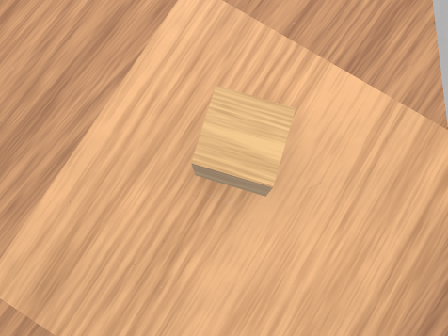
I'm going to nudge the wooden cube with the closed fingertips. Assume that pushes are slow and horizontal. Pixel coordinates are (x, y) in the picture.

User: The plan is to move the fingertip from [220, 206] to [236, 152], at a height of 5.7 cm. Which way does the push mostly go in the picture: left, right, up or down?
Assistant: up

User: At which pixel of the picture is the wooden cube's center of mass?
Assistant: [242, 143]

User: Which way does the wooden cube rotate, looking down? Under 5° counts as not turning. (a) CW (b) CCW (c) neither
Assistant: c
